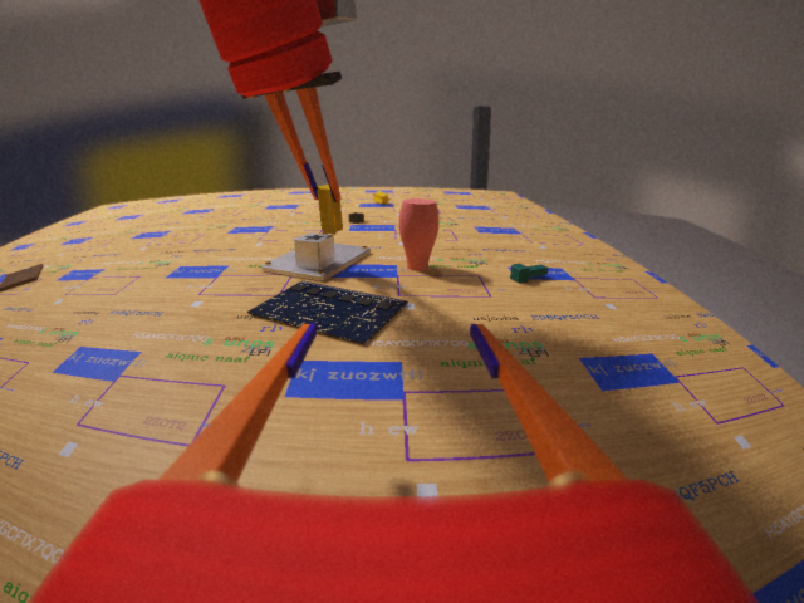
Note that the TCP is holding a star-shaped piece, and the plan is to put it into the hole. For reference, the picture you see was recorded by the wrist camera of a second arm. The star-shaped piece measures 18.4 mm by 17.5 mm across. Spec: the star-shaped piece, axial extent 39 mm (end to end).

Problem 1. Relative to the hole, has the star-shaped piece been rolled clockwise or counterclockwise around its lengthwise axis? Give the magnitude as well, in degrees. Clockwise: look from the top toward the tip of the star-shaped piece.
Clockwise, 5°
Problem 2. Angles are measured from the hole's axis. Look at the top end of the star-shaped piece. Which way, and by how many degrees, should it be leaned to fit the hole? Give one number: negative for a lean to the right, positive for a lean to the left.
-4°
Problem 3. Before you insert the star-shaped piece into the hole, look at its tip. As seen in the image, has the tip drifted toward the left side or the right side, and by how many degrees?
The right side, 4 degrees
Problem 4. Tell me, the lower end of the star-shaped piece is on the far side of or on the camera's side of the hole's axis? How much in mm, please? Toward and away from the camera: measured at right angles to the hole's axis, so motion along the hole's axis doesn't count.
Hard to tell from this view: somewhere between 1 mm to the far side and 19 mm to the far side. A closer look or another angle would help.
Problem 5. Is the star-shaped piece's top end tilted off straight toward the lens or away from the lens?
Toward the lens, 9 degrees.
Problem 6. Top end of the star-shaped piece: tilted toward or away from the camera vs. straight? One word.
toward
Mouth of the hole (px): (314, 237)
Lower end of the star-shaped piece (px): (331, 231)
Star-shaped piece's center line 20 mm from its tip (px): (329, 208)
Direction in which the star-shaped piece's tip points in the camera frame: [0.04, 0.84, 0.55]
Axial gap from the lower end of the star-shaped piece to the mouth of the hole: 4 mm
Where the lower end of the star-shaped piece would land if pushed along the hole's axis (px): (332, 235)
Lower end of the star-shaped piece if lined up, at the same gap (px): (313, 233)
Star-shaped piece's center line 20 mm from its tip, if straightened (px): (331, 207)
